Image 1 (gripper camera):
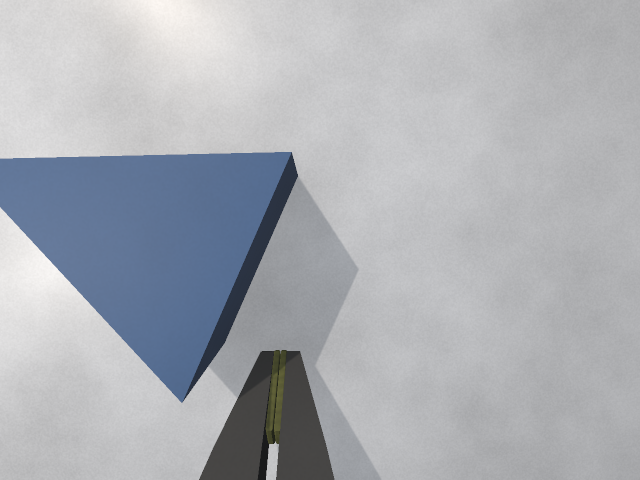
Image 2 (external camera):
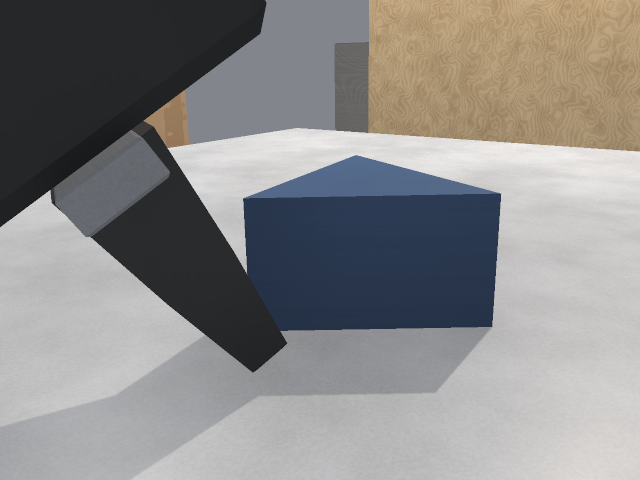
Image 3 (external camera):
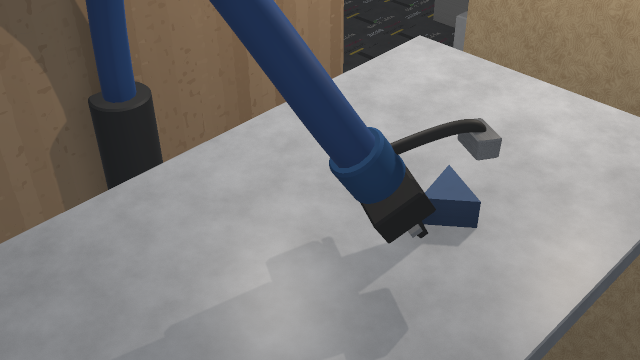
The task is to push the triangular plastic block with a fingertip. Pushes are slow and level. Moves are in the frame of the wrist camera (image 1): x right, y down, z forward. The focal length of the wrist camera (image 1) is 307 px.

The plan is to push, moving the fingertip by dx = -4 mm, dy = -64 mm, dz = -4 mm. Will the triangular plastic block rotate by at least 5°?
Yes.

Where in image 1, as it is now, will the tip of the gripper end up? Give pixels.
[267, 174]
